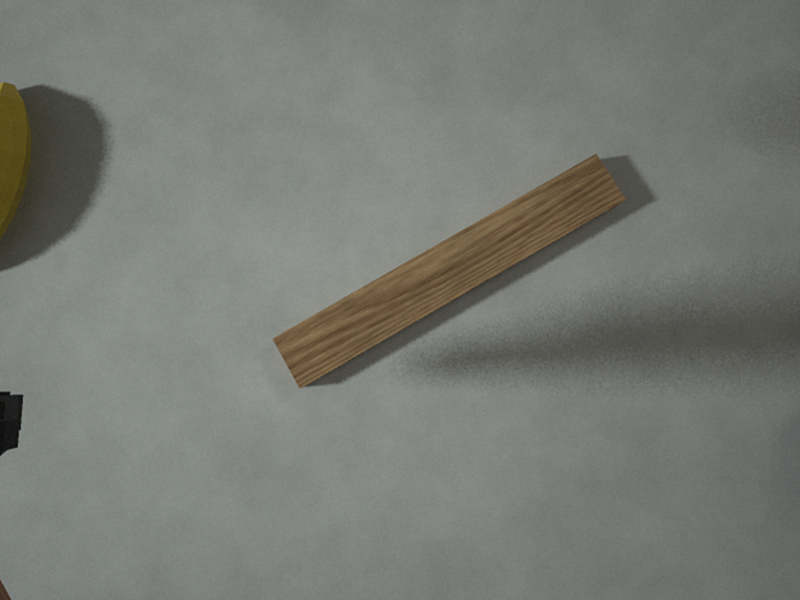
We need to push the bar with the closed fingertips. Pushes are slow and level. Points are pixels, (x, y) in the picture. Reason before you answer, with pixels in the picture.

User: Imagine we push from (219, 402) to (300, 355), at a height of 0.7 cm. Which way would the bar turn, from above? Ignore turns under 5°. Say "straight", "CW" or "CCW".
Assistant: Center of mass: (450, 269)
The line of the push goes through the center of mass.
That leaves almost no lever to turn it.
Answer: straight
